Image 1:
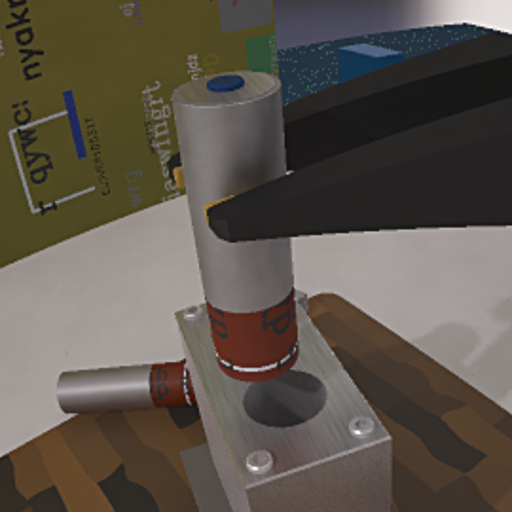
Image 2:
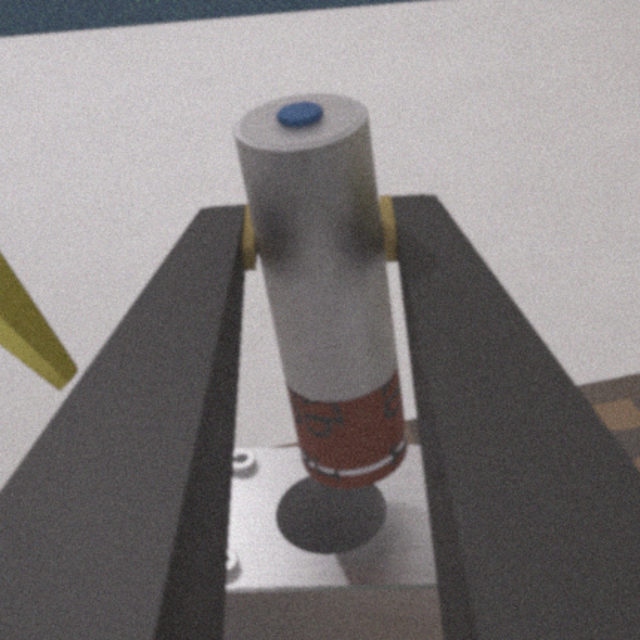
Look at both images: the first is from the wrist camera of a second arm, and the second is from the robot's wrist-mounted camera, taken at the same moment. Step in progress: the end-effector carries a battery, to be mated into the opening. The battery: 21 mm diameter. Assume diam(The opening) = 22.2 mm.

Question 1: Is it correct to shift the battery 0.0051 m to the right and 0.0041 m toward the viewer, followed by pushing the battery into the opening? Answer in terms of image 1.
Not yet. Tilt the battery's top 4° away from the viewer, pivoting on its bottom. Then make that move, and push it straight in.
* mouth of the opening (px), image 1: (284, 397)
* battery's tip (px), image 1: (258, 354)
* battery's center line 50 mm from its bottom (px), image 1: (235, 176)
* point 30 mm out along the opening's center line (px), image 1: (271, 302)
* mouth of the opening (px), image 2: (331, 510)
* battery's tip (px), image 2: (354, 450)
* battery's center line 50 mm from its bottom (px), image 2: (318, 230)
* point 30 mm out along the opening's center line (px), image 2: (320, 394)
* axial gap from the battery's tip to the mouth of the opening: 0.0123 m
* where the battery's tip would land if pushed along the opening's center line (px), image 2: (357, 494)
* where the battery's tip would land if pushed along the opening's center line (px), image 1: (264, 390)
